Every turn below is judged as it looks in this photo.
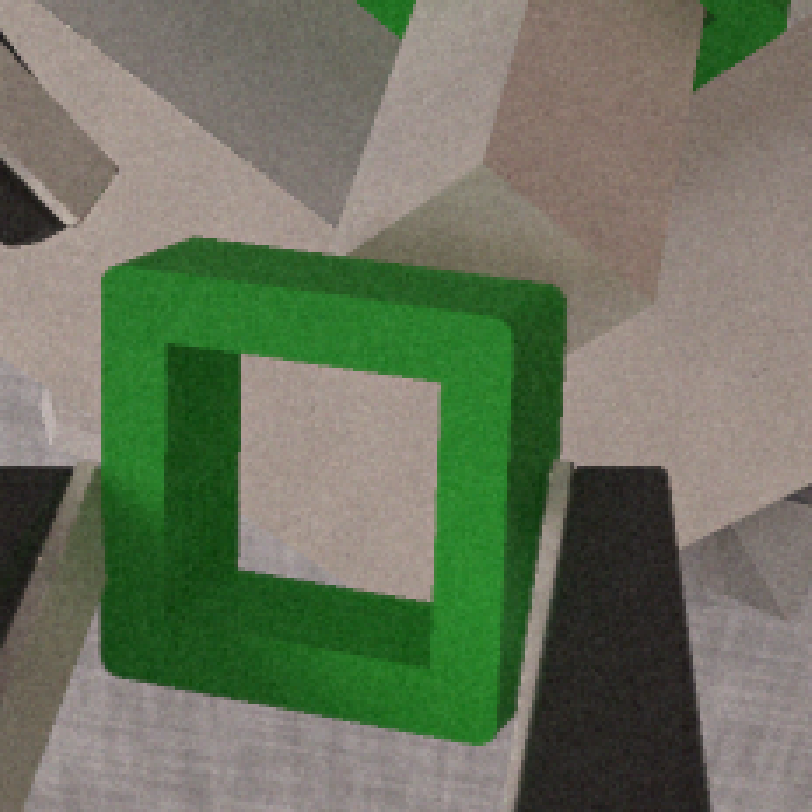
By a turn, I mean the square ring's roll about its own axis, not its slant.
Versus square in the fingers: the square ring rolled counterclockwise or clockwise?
Clockwise
